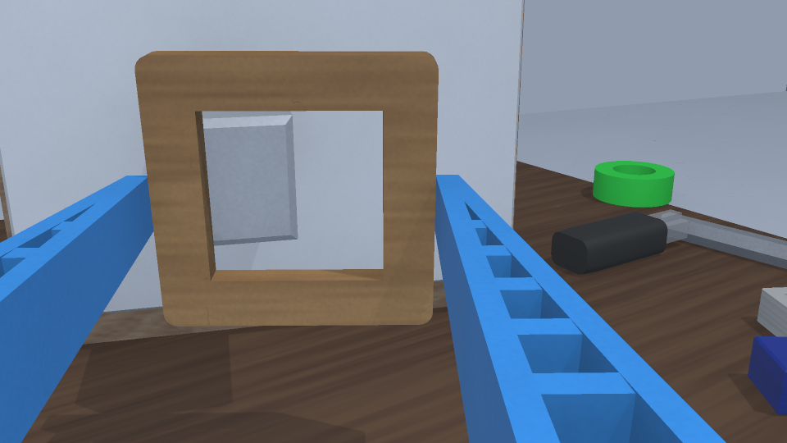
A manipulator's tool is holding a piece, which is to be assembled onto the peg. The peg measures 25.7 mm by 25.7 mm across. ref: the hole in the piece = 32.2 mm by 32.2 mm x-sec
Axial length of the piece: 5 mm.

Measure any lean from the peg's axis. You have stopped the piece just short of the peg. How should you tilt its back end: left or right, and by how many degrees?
Right, 12°

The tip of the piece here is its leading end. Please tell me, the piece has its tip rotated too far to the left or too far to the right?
Too far to the right.

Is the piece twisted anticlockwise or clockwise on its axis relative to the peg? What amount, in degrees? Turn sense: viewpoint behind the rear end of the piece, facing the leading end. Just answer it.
0 degrees

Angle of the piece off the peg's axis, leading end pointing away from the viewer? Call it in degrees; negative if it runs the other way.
-1
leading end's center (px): (296, 190)
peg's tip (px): (230, 184)
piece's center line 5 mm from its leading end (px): (293, 199)
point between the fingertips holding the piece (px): (294, 201)
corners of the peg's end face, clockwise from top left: (164, 130), (285, 124), (290, 235), (175, 244)
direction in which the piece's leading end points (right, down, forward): [-0.02, -0.36, 0.93]
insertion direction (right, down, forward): [-0.23, -0.30, 0.93]
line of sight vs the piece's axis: 20 degrees

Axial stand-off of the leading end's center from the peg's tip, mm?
Can't tell exactly from nearly end-on: probably 3 to 19 mm. A side view would help.
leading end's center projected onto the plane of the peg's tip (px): (290, 177)
